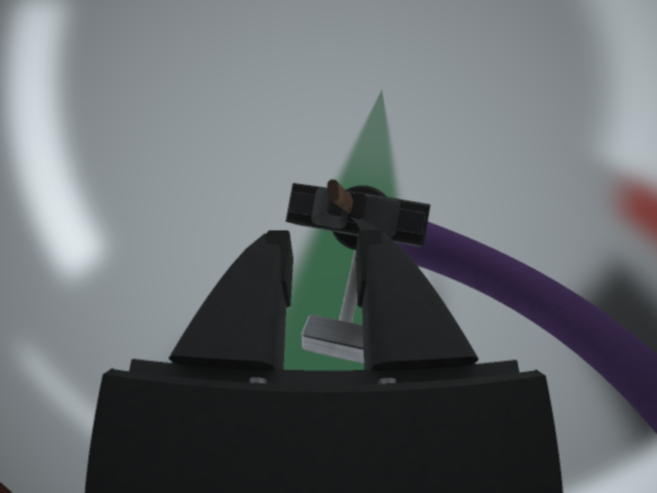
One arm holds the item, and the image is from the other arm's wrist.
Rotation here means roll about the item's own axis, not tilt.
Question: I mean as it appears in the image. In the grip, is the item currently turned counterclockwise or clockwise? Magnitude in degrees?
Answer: 15° counterclockwise

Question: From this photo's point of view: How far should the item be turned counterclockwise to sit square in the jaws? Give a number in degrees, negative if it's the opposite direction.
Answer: -15

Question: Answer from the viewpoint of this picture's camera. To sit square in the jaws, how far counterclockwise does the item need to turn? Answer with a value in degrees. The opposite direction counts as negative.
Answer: -15

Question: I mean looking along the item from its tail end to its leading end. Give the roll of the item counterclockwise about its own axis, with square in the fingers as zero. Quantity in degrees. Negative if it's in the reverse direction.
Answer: -15

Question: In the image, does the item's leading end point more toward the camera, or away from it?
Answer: Toward
